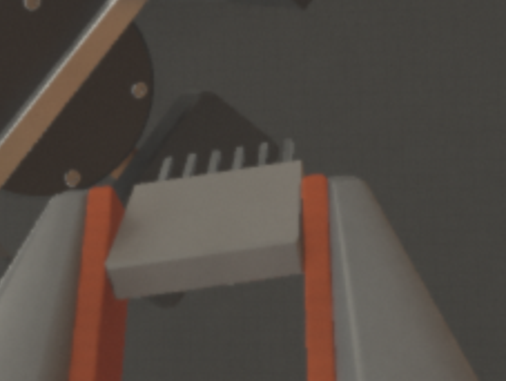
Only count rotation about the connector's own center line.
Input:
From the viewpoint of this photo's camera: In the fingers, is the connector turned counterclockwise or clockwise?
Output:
Counterclockwise

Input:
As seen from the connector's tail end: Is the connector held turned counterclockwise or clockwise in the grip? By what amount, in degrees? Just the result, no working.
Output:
Counterclockwise, 6°

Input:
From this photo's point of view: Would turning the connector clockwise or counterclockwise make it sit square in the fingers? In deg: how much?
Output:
Clockwise, 6°

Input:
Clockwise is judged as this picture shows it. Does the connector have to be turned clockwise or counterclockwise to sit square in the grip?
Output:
Clockwise
